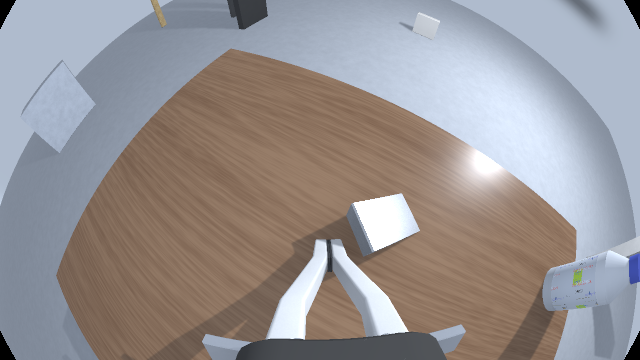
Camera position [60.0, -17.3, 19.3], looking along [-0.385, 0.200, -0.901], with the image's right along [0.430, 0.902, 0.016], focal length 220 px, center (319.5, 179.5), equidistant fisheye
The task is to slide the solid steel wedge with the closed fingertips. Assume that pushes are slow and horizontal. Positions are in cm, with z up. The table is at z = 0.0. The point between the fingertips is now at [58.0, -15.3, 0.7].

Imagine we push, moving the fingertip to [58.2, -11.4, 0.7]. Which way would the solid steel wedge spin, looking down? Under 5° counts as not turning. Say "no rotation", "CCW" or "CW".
no rotation

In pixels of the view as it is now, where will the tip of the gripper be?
[369, 228]

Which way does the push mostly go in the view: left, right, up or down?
right

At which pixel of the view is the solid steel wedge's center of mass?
[379, 224]

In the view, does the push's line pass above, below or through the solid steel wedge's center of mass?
Through it
